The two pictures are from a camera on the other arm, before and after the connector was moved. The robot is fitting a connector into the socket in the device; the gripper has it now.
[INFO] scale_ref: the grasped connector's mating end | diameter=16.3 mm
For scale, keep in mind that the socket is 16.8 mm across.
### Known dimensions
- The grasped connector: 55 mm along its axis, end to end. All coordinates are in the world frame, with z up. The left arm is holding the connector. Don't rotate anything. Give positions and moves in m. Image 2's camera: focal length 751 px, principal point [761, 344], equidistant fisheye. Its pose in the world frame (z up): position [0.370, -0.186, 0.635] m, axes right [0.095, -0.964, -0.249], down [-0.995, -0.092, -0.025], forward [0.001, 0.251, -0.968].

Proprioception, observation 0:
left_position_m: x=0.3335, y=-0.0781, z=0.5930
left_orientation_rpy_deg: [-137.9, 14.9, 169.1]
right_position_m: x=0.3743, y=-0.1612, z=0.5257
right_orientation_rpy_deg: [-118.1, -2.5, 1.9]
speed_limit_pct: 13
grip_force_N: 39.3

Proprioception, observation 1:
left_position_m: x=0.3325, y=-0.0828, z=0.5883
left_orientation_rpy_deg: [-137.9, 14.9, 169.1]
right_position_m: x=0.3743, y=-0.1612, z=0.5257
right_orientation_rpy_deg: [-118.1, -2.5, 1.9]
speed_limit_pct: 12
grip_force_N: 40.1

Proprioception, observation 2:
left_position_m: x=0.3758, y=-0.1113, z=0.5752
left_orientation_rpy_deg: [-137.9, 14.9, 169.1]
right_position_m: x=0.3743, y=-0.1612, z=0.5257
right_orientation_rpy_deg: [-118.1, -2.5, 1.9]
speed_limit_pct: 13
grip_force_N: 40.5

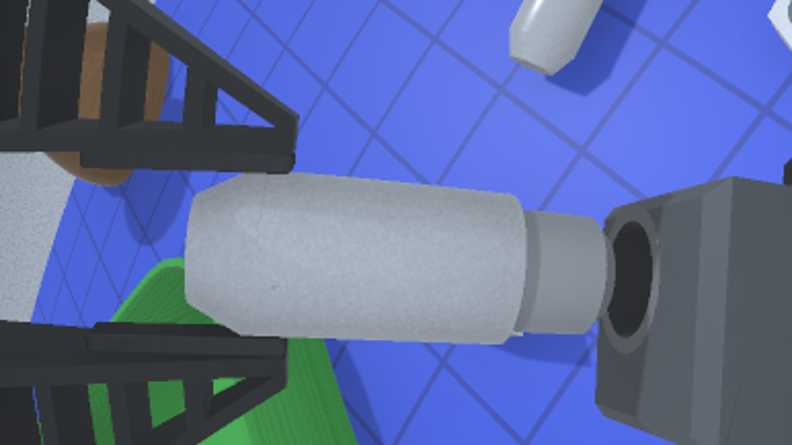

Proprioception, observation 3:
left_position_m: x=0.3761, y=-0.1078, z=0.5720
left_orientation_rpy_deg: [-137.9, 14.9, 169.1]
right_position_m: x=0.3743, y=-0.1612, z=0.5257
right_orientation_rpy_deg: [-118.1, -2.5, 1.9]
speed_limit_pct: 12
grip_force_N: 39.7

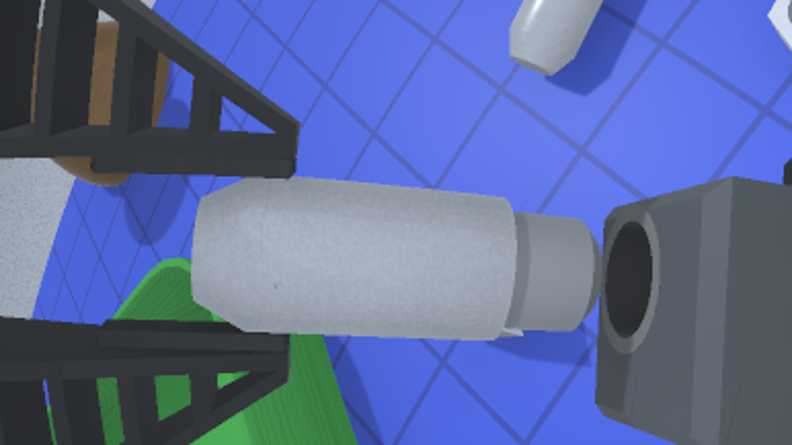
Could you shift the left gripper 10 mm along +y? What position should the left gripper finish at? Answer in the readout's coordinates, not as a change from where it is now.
x=0.3761, y=-0.0978, z=0.5720
